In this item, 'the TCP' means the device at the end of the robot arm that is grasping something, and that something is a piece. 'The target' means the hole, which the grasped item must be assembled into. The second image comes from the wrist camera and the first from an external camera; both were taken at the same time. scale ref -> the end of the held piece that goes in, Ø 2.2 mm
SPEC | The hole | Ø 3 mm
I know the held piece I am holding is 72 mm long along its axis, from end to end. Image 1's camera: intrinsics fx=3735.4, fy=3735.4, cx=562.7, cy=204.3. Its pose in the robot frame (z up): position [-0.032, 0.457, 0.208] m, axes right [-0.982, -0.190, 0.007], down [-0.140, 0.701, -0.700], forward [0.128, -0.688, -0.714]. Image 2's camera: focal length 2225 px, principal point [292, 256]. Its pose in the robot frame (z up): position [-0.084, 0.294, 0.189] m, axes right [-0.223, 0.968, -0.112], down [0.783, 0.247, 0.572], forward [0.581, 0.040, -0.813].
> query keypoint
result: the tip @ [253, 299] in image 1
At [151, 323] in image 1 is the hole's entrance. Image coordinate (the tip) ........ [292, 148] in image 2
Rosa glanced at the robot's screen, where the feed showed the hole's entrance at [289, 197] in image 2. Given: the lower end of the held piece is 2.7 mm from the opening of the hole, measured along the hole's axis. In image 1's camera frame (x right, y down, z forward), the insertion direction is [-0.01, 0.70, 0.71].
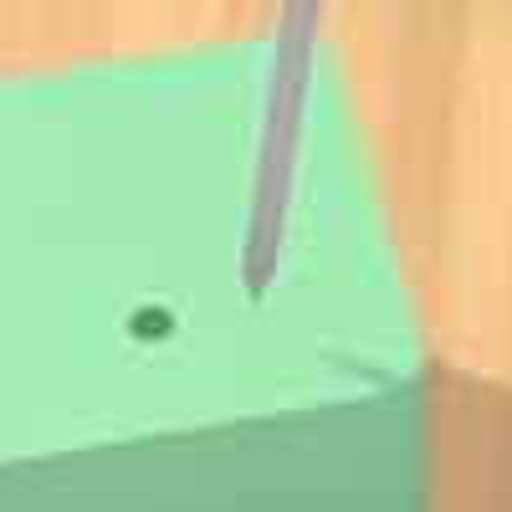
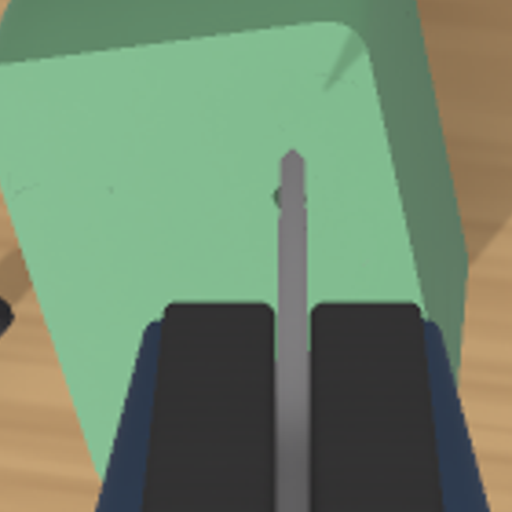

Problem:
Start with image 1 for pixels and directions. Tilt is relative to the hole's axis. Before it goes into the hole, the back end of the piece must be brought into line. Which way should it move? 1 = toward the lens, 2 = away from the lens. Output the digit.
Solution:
2
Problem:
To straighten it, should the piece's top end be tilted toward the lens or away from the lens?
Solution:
Away from the lens, 7.2 degrees.
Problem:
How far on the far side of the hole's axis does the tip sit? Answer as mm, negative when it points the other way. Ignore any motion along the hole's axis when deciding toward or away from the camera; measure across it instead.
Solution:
-1.2
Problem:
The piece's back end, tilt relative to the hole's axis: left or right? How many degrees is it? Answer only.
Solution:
Right, 7.8°
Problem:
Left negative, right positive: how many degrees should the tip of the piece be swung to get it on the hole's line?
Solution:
7.8°
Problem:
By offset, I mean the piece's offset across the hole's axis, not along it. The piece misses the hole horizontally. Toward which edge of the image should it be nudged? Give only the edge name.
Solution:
left
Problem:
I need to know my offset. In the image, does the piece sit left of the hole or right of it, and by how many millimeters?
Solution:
Right of it, 6.7 mm
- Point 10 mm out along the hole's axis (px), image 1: [140, 216]
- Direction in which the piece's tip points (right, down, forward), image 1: [-0.16, 0.61, 0.78]
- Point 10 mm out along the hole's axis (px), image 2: [276, 263]
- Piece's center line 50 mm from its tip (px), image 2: [292, 465]
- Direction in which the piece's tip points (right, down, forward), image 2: [0.00, -0.45, 0.89]
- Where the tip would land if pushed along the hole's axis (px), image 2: [296, 132]
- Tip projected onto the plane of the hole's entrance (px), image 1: [255, 327]
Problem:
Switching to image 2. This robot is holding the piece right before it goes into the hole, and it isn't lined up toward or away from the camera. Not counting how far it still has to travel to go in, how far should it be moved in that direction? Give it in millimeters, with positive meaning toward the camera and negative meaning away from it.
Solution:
-6.7 mm
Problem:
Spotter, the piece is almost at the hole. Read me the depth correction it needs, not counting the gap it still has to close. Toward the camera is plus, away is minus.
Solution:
-6.7 mm
